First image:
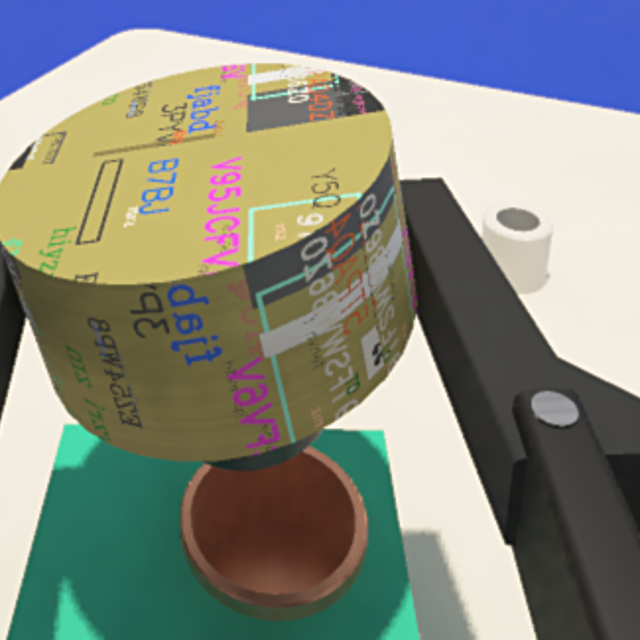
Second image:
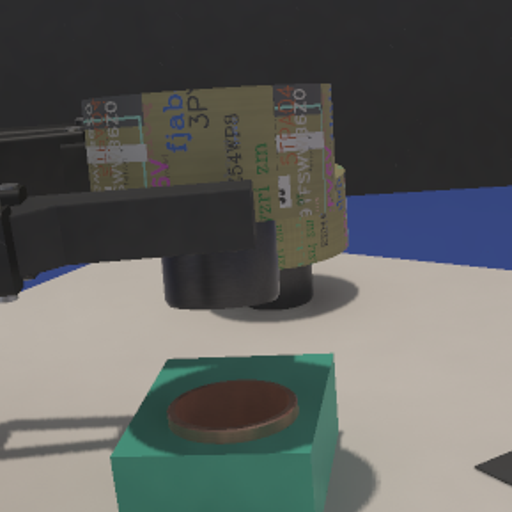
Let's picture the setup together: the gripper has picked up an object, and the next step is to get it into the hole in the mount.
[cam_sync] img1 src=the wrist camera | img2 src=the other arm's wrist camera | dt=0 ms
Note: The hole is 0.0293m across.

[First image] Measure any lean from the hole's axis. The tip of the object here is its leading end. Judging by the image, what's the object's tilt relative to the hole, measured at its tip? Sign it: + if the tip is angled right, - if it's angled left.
9°
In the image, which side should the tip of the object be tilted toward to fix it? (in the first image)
Left
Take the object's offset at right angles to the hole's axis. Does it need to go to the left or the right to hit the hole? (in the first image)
right
